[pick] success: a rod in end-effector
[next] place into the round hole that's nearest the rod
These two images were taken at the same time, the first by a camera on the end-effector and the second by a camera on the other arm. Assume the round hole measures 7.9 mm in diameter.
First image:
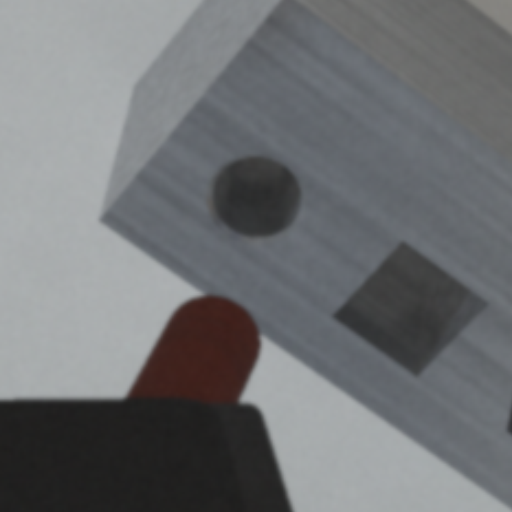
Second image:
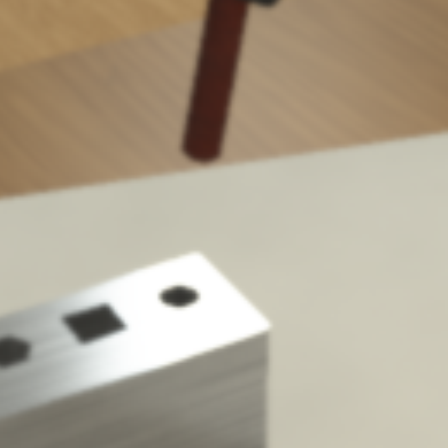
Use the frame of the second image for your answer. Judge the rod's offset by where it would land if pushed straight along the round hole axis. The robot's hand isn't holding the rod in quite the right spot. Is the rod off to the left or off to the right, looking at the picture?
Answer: It's off to the right.
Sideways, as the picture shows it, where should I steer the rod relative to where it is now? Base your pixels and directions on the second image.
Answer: Further left
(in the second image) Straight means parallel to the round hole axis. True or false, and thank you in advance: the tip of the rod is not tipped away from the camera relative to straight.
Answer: True
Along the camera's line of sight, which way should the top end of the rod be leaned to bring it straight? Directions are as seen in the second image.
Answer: Toward the camera
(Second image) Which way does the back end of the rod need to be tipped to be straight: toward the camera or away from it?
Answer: The back end needs to be tipped toward the camera.
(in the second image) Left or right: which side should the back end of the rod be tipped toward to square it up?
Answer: Left
